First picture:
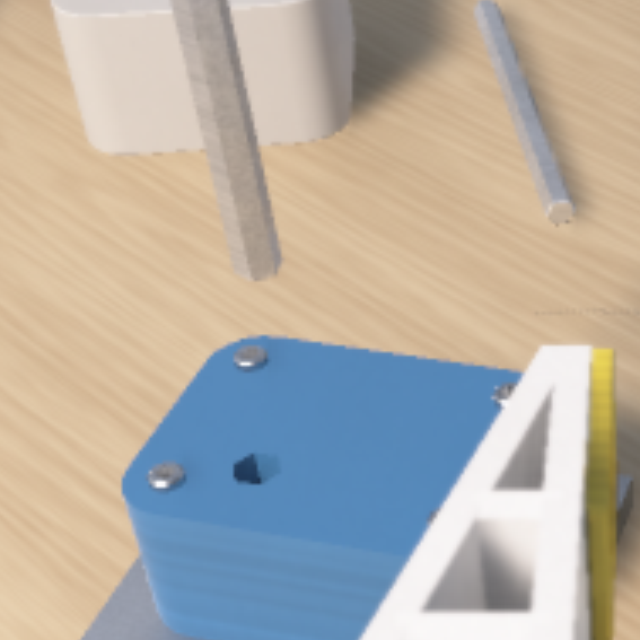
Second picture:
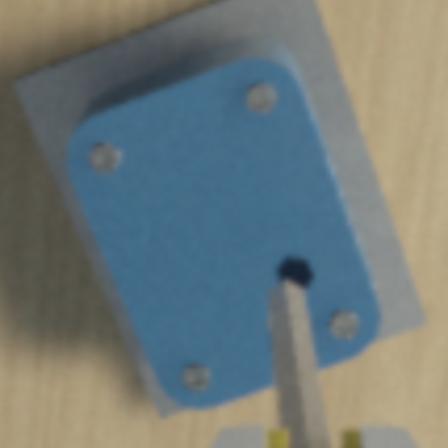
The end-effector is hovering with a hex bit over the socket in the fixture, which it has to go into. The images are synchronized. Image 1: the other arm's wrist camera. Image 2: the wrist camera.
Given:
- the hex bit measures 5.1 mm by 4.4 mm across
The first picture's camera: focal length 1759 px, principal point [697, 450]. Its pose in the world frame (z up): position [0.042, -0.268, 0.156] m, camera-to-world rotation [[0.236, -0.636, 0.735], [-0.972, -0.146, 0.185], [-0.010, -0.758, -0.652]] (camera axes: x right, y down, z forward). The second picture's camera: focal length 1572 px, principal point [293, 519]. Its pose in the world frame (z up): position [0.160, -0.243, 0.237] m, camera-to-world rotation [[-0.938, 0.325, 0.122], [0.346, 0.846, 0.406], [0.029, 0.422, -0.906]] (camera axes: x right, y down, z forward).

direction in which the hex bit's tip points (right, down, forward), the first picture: [0.02, 0.75, 0.66]
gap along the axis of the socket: 28.2 mm
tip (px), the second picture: [284, 299]
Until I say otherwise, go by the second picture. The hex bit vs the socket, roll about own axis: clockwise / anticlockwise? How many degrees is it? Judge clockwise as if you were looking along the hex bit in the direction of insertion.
20.6 degrees clockwise
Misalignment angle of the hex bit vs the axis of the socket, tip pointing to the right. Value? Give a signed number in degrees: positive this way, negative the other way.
-1.0
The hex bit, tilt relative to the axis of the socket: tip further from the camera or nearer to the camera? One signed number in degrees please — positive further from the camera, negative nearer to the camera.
0.2
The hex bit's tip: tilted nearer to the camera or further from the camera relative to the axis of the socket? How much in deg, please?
0.2 degrees further
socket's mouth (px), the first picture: [256, 468]
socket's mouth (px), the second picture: [294, 275]
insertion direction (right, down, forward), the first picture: [0.01, 0.76, 0.65]
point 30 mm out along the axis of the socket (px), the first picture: [205, 248]
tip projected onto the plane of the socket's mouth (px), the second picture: [279, 238]
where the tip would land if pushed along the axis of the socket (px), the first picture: [302, 475]
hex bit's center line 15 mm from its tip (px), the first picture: [230, 142]
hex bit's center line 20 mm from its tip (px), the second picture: [292, 352]
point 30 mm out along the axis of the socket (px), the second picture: [301, 344]
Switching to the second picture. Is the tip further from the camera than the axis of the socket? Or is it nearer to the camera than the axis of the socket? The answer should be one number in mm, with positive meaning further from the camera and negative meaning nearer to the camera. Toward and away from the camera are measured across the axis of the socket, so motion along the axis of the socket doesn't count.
-5.3
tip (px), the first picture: [259, 269]
